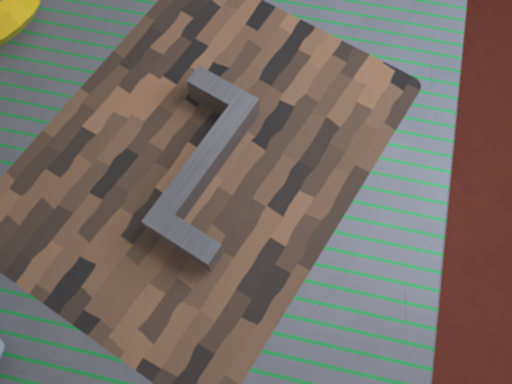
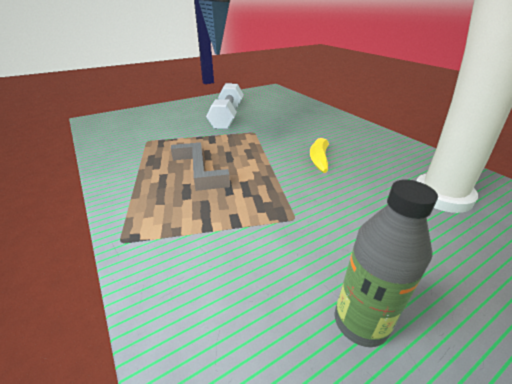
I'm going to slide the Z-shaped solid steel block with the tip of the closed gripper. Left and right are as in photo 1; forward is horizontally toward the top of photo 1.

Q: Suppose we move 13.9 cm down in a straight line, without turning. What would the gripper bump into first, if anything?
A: Nothing
